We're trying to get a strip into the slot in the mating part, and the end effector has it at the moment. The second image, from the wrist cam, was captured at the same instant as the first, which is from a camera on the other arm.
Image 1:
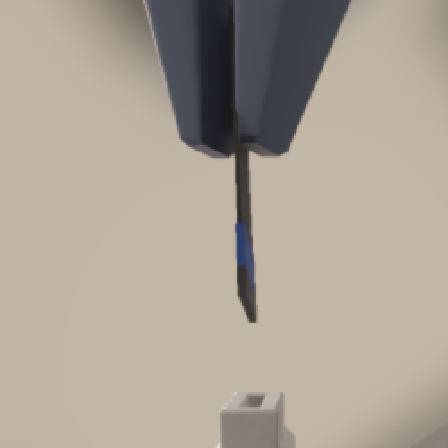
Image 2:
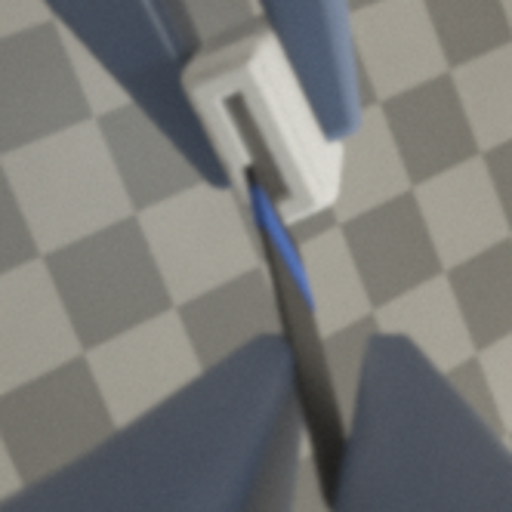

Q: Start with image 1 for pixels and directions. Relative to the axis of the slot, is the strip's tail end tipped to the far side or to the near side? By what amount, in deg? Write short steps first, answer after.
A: If it were straight, the strip would be seen about 88° from end-on
It's seen about 110° from end-on
Its tail end leans 110 - 88 = 22° to the far side, so its tip points to the near side
=> 22 deg to the far side
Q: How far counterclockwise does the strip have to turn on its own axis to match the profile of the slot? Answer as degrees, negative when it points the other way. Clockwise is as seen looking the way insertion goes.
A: +2
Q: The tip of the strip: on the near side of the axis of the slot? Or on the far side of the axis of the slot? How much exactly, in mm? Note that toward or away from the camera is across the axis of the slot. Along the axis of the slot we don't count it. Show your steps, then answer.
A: Image 1: tip at (247, 308), slot at (253, 400)
Image 2: tip at (270, 208), slot at (255, 149)
Let g be the gap along the axis, d the offset away from image 1's camera, and s the offset to the right in image 1
s ≈ -0.6 mm
In image 1 it looks 12.3 mm out along the axis: 0.99 g + 0.14 d = 12.3
In image 2 it looks 3.4 mm across the axis (right is positive): 0.78 d - 0.63 s = 3.4
Solving: g = 11.9 mm, d = 3.9 mm
=> 3.9 mm to the far side
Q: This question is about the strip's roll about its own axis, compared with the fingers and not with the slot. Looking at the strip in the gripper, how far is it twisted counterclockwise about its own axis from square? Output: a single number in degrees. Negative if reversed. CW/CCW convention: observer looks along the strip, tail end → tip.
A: +19
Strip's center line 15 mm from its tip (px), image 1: (243, 207)
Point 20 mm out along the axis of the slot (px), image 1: (251, 247)
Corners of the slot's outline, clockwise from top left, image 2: (218, 99), (238, 90), (292, 197), (271, 206)
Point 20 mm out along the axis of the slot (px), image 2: (236, 200)
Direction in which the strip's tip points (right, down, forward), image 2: [-0.23, -0.53, 0.81]
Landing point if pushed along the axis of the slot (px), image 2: (279, 177)
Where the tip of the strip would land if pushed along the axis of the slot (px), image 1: (249, 396)
